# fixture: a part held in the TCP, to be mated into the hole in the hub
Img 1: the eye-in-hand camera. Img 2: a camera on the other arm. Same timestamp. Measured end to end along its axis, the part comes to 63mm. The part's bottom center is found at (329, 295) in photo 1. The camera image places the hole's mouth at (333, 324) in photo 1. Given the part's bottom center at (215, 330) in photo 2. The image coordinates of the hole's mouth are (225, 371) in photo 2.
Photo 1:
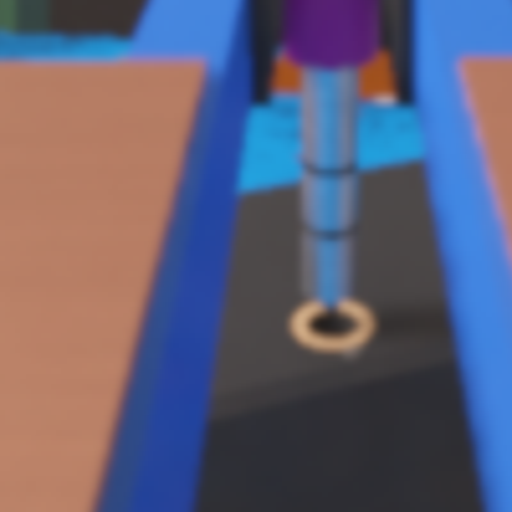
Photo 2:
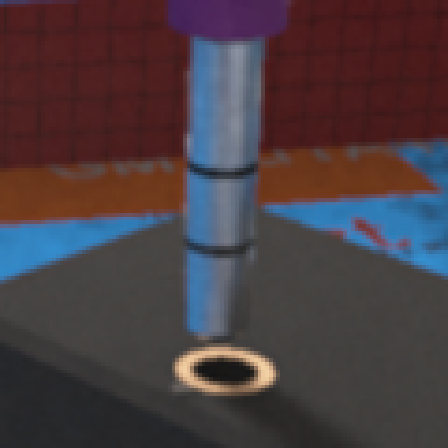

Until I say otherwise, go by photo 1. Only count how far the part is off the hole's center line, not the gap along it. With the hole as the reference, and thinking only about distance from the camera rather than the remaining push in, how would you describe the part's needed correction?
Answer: Further from the camera
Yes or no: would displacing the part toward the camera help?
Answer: No
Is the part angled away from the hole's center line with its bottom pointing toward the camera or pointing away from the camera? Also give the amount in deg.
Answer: 2 degrees away
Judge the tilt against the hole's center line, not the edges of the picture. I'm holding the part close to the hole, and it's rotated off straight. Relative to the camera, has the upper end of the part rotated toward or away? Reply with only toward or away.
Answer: toward
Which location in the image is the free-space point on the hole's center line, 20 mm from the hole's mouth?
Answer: (331, 163)
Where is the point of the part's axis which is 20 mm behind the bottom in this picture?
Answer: (330, 134)
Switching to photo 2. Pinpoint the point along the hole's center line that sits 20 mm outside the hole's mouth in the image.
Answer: (238, 173)
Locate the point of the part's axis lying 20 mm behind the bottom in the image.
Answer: (223, 129)
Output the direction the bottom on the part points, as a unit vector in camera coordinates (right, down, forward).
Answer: [-0.03, 0.88, 0.47]
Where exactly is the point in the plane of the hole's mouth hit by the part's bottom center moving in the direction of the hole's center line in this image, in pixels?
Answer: (213, 371)
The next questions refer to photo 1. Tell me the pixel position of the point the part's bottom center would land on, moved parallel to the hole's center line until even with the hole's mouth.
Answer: (330, 329)
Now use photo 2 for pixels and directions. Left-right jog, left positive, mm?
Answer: -1 mm
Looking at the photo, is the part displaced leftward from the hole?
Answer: Yes
